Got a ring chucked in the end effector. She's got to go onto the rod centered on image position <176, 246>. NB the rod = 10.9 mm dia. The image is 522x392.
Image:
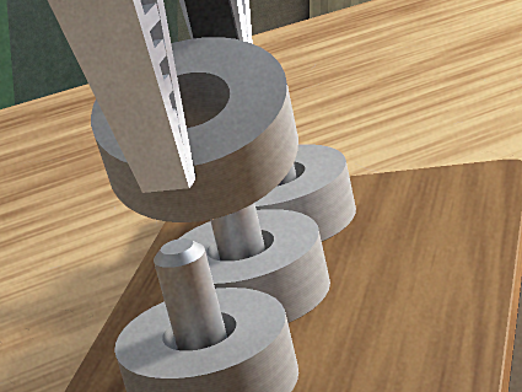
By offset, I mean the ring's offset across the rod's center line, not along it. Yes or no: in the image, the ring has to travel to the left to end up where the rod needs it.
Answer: Yes
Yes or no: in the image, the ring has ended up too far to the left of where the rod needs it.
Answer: No
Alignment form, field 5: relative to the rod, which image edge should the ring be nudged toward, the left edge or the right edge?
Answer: Left edge
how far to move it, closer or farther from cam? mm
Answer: farther, 11.3 mm
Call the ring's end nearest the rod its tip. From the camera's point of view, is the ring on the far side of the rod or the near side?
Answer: The near side
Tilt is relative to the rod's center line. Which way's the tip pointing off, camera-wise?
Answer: Away from the camera.
